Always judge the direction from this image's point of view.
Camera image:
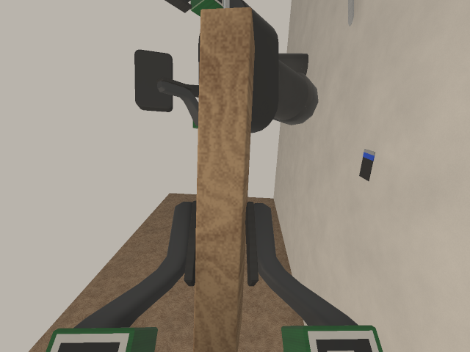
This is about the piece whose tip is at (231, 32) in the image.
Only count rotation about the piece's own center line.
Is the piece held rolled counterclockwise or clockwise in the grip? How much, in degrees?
Counterclockwise, 10 degrees
